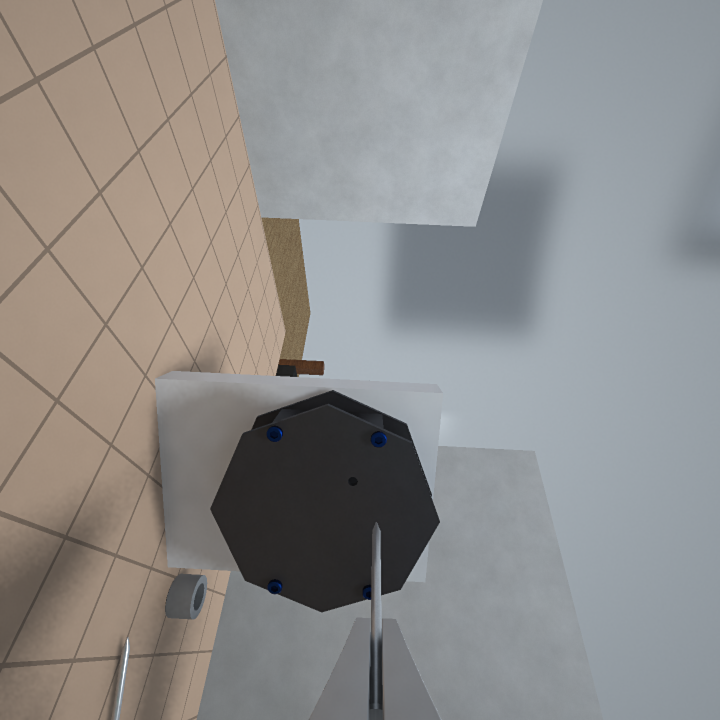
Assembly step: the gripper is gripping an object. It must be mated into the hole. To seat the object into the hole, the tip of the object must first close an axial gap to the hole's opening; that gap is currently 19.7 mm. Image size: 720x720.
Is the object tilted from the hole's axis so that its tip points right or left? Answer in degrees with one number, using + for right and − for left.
0.9

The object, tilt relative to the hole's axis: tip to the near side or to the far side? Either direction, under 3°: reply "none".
near side

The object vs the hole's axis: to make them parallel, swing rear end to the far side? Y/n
no

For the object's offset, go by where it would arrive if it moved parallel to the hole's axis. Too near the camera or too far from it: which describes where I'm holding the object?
Too far from it.

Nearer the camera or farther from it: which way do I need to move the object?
Nearer the camera.

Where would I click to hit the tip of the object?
(376, 522)

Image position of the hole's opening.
(352, 481)

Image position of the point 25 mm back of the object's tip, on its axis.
(376, 580)

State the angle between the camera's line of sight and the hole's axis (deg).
29.9°

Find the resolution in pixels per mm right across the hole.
2.3

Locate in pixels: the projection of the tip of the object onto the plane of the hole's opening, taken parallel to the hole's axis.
(375, 493)
